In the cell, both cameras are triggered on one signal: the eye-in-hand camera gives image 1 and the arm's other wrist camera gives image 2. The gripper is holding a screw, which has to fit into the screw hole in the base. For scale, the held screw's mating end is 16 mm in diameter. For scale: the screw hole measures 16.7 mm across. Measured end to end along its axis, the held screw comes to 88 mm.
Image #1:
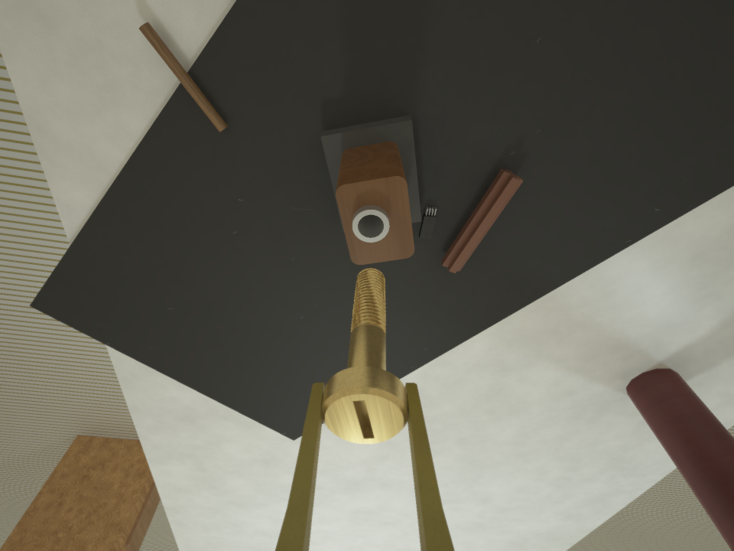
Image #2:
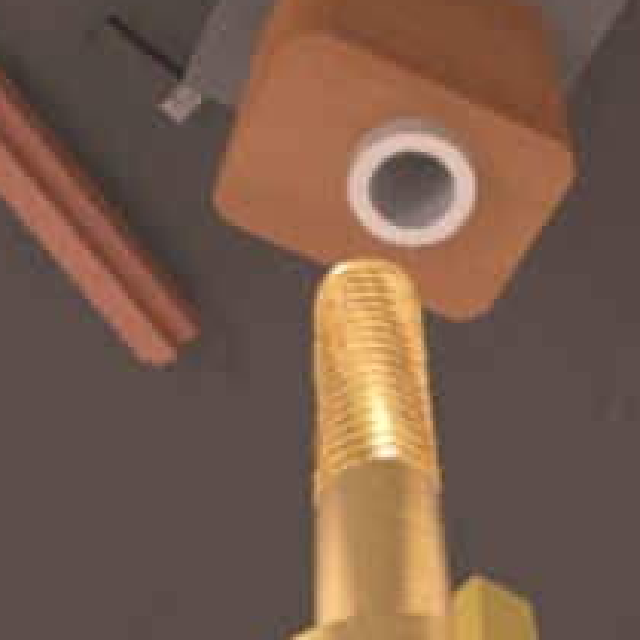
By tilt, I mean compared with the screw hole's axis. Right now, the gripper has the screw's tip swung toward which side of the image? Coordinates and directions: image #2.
Left
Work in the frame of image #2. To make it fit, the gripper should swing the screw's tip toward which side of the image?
Right
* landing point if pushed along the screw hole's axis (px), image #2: (377, 164)
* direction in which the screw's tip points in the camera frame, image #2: [-0.04, -0.54, 0.84]
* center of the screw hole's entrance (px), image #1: (370, 226)
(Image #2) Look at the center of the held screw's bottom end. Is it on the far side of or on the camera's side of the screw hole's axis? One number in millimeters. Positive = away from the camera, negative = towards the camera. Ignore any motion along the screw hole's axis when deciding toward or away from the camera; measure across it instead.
-5.2
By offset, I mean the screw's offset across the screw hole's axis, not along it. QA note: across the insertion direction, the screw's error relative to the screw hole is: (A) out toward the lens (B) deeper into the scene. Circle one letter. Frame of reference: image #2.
A
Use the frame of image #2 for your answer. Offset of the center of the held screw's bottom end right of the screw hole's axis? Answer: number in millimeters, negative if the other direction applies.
-6.7
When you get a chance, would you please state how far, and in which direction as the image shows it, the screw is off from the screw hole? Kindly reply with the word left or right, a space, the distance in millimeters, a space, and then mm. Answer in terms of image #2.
left 6.7 mm
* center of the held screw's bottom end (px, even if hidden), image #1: (370, 279)
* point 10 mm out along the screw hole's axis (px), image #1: (371, 234)
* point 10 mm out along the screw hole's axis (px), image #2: (411, 217)
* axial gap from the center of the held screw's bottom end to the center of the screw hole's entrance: 44.9 mm
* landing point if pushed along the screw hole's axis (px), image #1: (369, 238)
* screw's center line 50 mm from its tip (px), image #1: (367, 342)
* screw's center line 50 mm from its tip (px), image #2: (379, 526)
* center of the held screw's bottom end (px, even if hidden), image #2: (367, 298)
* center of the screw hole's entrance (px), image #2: (411, 190)
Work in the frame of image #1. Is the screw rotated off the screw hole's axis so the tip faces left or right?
right
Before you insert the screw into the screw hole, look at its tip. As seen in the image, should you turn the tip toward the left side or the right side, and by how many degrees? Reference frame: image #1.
The left side, 2.2 degrees
